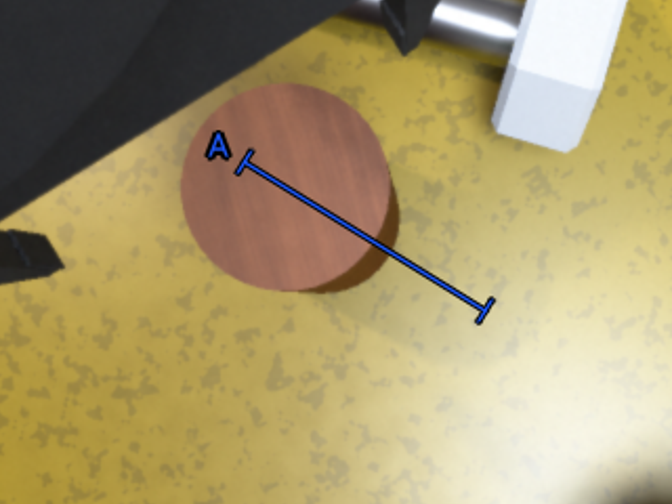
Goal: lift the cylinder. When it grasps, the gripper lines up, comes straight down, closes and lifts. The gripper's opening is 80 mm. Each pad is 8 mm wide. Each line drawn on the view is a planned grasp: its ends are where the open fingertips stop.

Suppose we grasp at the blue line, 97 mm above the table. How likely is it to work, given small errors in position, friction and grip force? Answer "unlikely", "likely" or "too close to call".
unlikely
